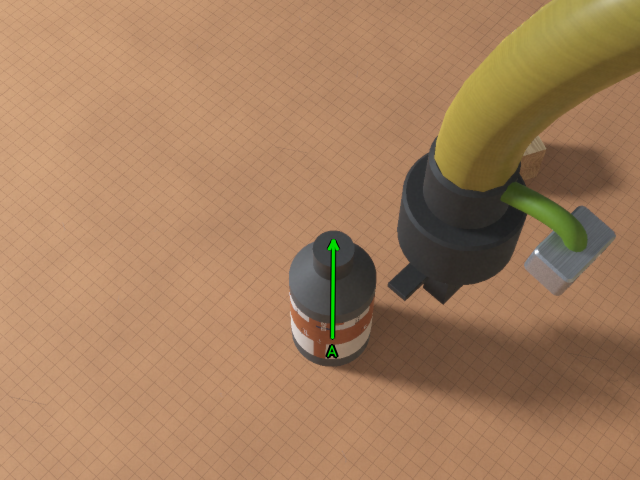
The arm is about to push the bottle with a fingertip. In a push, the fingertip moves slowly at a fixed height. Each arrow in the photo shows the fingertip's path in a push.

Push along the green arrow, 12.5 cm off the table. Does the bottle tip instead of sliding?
Yes.
